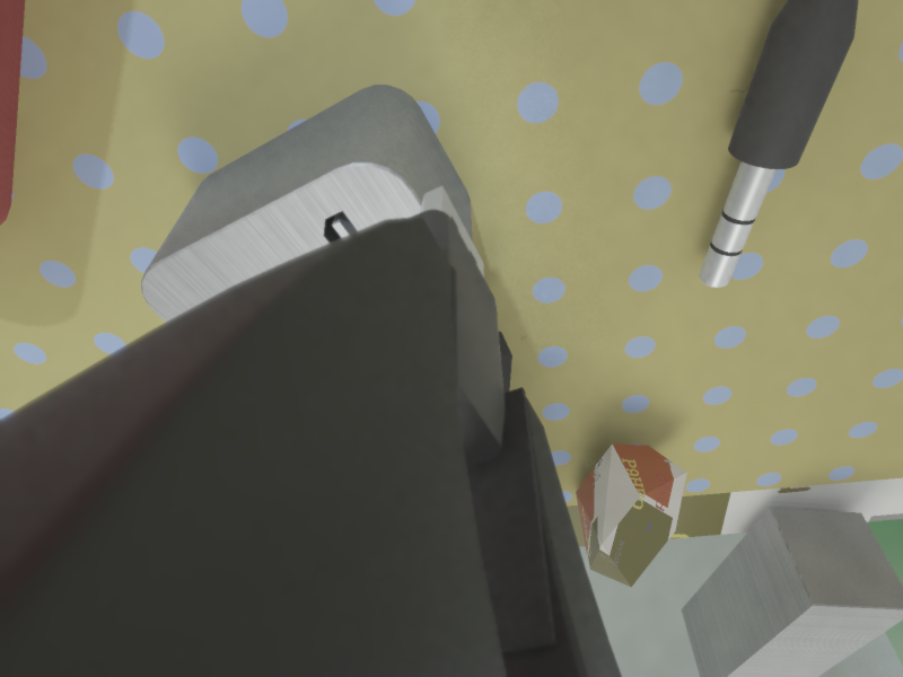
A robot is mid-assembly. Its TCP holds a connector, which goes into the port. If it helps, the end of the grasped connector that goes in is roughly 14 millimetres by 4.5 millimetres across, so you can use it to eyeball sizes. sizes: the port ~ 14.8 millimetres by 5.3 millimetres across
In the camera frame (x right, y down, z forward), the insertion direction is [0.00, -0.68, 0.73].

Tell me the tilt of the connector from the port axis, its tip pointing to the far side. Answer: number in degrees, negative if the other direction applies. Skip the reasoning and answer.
0

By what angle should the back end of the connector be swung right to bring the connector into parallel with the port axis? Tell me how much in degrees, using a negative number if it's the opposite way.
0

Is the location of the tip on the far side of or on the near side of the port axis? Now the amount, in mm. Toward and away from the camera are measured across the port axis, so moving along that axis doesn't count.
Near side, 11 mm

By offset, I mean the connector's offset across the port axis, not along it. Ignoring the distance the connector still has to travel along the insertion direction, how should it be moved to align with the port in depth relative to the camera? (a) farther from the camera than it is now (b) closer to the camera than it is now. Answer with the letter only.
a

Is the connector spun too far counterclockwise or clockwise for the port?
Clockwise

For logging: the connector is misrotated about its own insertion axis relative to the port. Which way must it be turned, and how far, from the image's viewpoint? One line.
counterclockwise 2 degrees
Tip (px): (449, 230)
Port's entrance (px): (355, 252)
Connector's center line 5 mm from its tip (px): (449, 250)
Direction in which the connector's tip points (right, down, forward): [0.00, -0.68, 0.73]
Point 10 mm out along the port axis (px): (347, 291)
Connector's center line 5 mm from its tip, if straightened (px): (449, 250)
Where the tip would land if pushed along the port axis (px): (449, 206)
